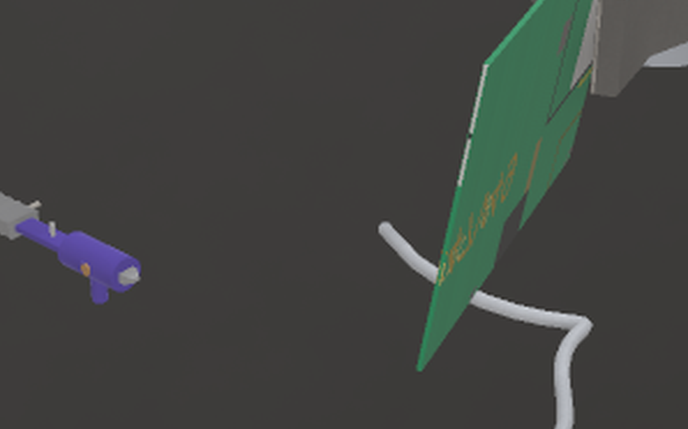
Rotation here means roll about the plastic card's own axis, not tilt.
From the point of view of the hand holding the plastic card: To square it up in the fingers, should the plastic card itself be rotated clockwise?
Yes
